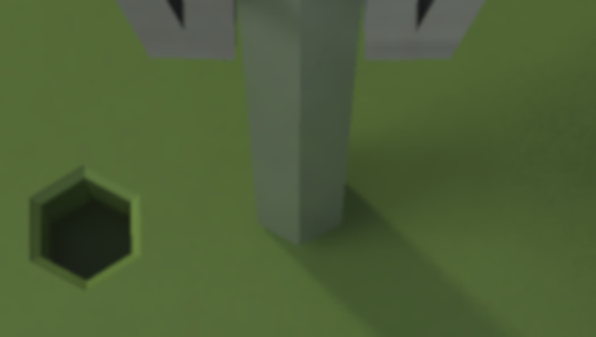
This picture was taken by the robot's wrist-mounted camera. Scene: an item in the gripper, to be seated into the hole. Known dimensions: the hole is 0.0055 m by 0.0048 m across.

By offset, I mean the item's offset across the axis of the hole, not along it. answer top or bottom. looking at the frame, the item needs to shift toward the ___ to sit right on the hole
bottom
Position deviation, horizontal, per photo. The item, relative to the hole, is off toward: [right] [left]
Right
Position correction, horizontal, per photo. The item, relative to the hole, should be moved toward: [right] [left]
Left
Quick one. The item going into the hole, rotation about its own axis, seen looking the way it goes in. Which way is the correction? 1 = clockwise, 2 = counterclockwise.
2
